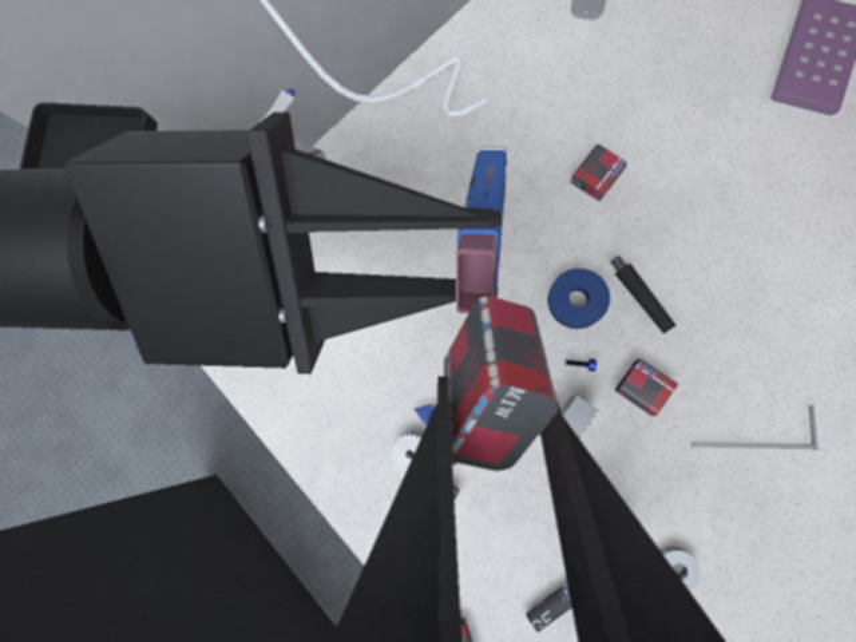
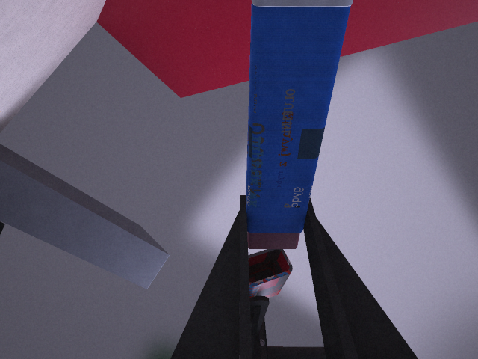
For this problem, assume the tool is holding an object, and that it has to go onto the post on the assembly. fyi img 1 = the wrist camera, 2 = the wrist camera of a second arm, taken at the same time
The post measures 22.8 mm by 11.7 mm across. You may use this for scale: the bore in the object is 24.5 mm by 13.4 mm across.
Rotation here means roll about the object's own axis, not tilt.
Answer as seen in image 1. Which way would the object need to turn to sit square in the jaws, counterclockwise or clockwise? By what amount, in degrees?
Counterclockwise, 20.1°
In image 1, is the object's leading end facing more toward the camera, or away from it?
Away
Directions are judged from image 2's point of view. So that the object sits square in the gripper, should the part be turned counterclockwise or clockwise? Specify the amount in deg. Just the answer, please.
Clockwise, 20.1°
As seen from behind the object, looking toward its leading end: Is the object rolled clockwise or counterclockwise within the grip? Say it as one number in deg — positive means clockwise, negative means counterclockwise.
+20.1
